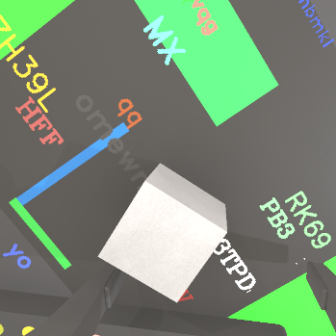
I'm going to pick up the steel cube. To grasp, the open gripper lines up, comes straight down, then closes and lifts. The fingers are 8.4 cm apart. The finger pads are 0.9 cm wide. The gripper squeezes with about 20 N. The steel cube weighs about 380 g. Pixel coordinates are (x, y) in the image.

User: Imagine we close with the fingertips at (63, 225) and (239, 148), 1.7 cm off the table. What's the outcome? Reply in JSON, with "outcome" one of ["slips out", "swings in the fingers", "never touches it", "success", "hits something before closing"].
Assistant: {"outcome": "slips out"}
